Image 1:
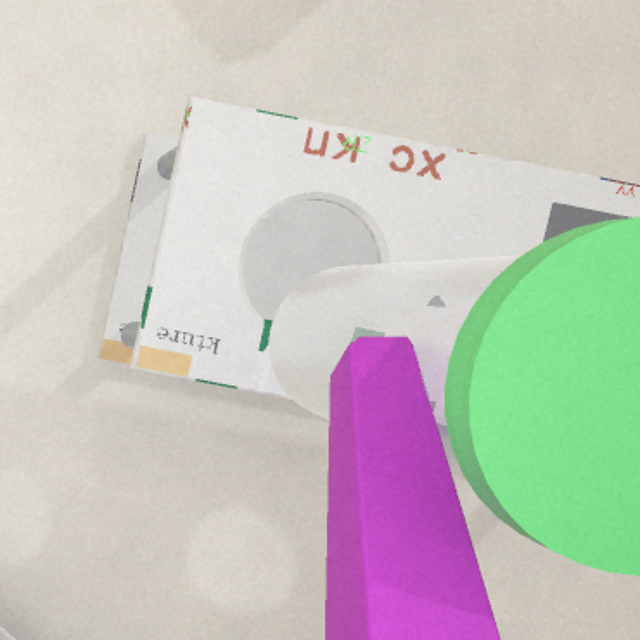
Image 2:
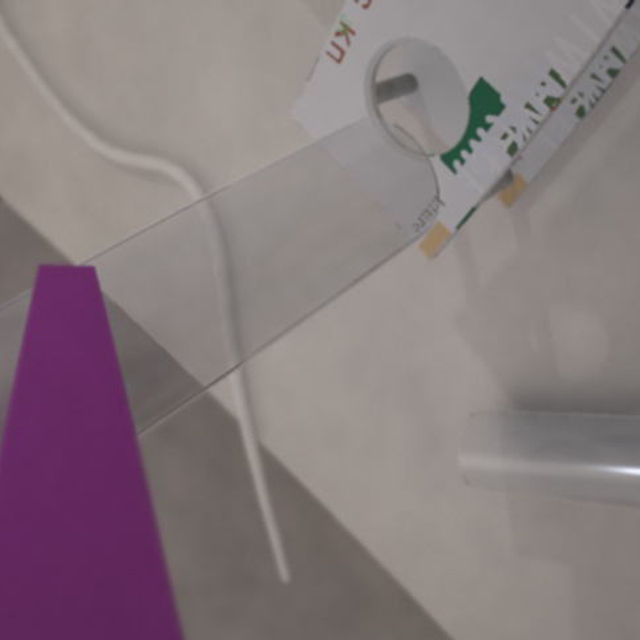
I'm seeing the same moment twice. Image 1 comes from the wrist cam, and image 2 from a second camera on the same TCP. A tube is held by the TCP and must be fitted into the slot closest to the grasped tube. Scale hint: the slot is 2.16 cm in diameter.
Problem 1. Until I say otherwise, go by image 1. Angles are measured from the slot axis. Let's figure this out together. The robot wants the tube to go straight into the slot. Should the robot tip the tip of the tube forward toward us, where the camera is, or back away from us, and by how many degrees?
Forward toward us, 5 degrees.

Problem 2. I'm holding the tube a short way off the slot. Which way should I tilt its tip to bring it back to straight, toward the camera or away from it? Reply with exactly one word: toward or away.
toward

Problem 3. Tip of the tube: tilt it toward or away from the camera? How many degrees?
Toward, 5°

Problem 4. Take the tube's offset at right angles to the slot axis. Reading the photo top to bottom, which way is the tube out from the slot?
Toward the bottom

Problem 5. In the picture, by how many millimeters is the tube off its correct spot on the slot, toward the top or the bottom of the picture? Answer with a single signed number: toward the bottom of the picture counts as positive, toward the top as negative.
+10.8 mm

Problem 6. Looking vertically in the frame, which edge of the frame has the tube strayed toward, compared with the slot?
The bottom edge

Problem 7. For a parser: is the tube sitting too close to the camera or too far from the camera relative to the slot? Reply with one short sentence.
It is too close to the camera.
